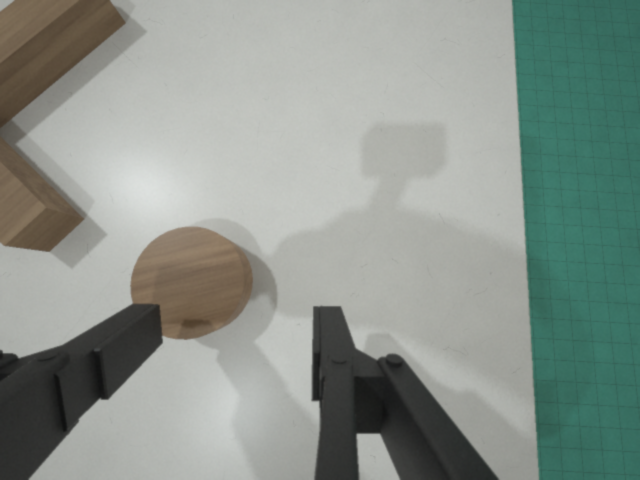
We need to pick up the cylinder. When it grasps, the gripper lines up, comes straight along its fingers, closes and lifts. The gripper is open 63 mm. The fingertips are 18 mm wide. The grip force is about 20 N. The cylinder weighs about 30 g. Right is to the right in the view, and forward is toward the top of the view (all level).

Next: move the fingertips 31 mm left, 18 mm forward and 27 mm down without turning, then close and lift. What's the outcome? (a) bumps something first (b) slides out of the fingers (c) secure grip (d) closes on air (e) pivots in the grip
c

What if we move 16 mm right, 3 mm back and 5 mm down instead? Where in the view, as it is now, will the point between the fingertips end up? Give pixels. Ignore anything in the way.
[277, 329]

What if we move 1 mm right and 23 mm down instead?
[251, 318]

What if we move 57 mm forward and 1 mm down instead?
[244, 194]

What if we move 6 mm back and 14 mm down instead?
[244, 333]

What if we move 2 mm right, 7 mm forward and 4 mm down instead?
[245, 306]

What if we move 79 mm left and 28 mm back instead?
[36, 396]
